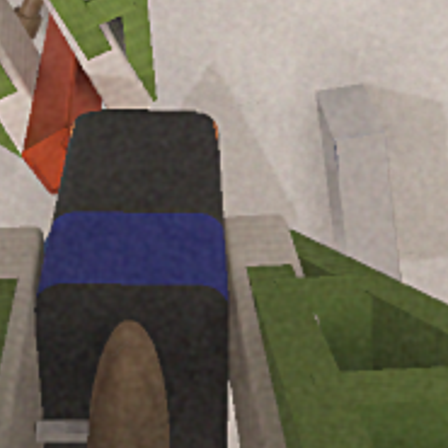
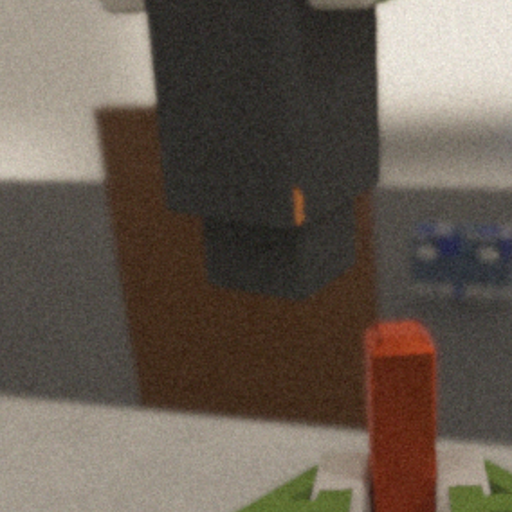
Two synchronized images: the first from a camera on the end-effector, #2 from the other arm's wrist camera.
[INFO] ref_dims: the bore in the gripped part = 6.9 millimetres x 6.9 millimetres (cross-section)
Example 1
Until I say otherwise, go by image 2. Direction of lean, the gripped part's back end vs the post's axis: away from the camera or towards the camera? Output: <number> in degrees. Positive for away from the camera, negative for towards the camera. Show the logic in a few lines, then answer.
If it were straight, the gripped part would be seen about 72° from end-on
It's seen about 69° from end-on
Its back end leans 72 - 69 = 3° towards the camera, so its leading end points away from the camera
Answer: -3
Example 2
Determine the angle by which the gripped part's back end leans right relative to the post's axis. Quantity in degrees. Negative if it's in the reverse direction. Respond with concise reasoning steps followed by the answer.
Leading end at (283, 274)
20 mm back along its center line: (271, 62)
If it were straight, that would be at (270, 60)
The difference has a component of 1.2 px right
At about 11.51 px/mm, that's 1.2 / 11.51 = 0.1 mm
Its back end leans asin(0.1 / 20) = 0° that way
Answer: 0
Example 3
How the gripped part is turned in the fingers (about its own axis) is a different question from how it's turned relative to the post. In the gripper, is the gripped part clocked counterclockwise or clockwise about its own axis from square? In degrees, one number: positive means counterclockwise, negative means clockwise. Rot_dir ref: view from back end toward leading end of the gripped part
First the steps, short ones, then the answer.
Across its leading end, its midline runs from (237, 266) to (332, 283)
Square in the fingers, that would run from (236, 267) to (333, 282)
So it's rolled about 2° clockwise
Answer: -2
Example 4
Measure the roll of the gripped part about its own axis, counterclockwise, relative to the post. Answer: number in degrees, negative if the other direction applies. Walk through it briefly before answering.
Across its leading end, its midline runs from (237, 266) to (332, 283)
Matched to the post, that would run from (227, 277) to (339, 271)
So it's rolled about 33° clockwise
Answer: -33
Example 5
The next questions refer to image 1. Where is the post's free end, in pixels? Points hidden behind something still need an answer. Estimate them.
(58, 168)
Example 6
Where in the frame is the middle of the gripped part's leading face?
(148, 155)
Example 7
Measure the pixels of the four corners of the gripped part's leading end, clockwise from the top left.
(95, 108), (199, 108), (199, 202), (97, 201)
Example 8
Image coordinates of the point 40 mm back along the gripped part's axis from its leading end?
(131, 414)
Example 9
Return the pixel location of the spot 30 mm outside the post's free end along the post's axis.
(34, 346)
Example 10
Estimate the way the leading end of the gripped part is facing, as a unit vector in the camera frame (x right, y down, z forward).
[0.04, -0.30, 0.95]
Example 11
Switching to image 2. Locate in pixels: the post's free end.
(399, 329)
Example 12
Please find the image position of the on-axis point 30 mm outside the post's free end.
(393, 10)
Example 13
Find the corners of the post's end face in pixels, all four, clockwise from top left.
(371, 321), (420, 318), (427, 336), (377, 340)
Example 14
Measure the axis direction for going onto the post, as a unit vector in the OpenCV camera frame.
[0.01, 0.95, 0.31]
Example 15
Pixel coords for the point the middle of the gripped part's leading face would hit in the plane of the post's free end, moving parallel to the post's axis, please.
(287, 331)
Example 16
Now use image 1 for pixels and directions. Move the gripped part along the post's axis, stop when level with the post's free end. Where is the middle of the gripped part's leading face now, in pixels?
(147, 128)
